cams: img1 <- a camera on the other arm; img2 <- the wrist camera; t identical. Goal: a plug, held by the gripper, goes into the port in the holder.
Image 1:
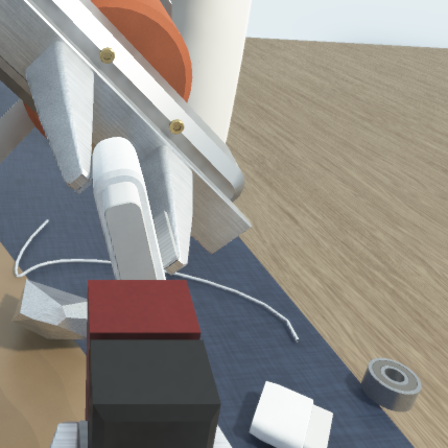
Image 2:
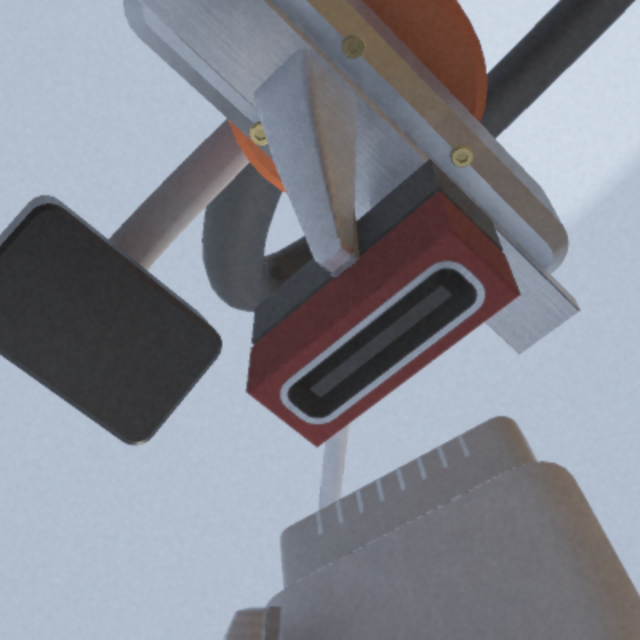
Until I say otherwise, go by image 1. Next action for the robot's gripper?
Tilt the plug's rear end 7° closer to the camera, pivoting on its leading end. Twist it 14° counterclockwise, as seen from its rear end. Shift the plug 4 mm left and 1 mm farther from the camera. Then guide it straight in.
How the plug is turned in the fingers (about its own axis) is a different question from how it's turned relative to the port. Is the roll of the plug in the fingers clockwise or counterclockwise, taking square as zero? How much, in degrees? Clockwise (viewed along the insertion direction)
30° counterclockwise
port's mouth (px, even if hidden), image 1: (130, 370)
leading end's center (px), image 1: (137, 271)
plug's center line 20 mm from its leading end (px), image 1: (129, 226)
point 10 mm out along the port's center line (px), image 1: (125, 327)
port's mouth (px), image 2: (379, 346)
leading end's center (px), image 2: (402, 492)
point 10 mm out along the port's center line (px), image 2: (384, 392)
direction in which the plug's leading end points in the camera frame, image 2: [-0.09, -0.38, 0.92]
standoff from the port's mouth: 24 mm
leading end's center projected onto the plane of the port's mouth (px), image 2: (387, 368)
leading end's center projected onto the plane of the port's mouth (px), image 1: (152, 362)
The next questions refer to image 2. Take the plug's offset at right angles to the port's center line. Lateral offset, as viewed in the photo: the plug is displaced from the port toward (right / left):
Right
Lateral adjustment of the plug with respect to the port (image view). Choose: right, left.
Left
